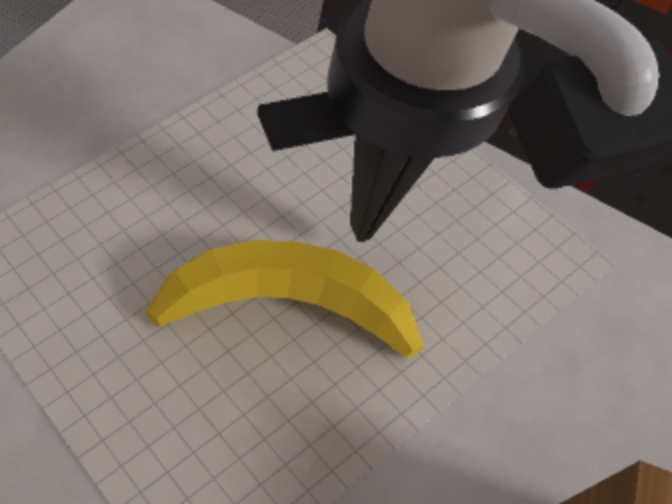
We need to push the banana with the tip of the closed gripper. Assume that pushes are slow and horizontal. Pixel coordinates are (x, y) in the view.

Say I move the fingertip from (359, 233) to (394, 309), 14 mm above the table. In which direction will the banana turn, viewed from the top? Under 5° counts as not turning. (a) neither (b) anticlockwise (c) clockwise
c
